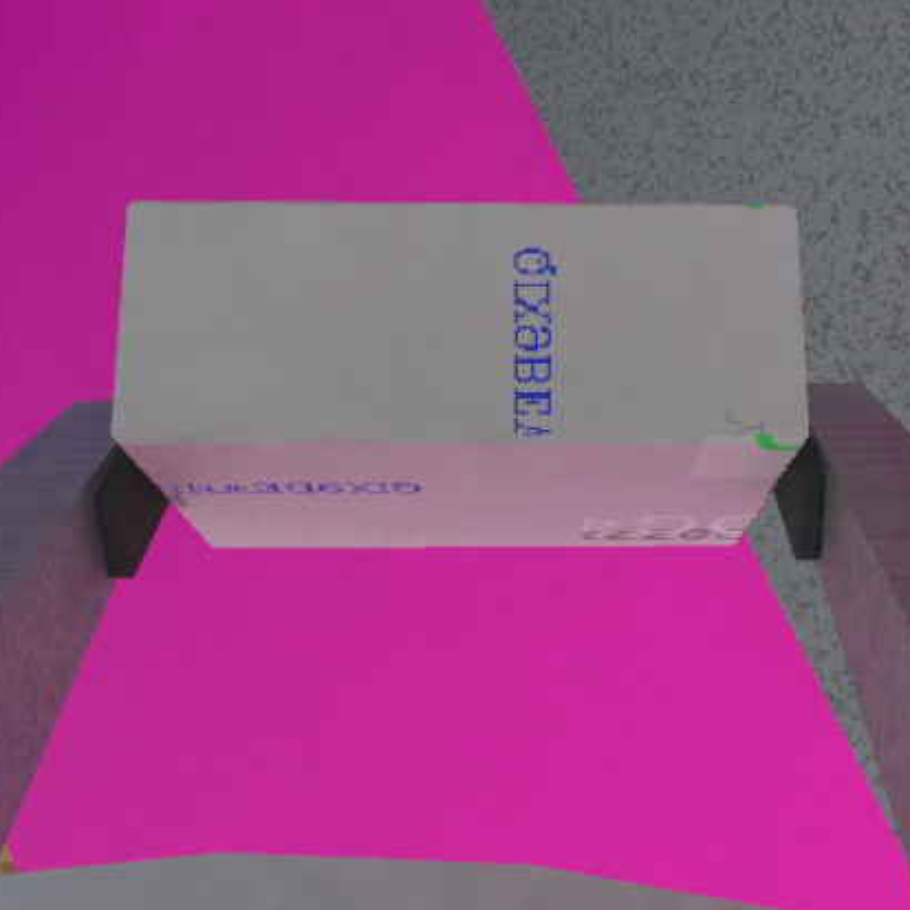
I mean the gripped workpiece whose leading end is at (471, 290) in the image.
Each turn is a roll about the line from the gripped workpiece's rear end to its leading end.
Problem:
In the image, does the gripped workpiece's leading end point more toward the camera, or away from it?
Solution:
Away
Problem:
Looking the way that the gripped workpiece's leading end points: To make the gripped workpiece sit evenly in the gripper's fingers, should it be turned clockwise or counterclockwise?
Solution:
Counterclockwise
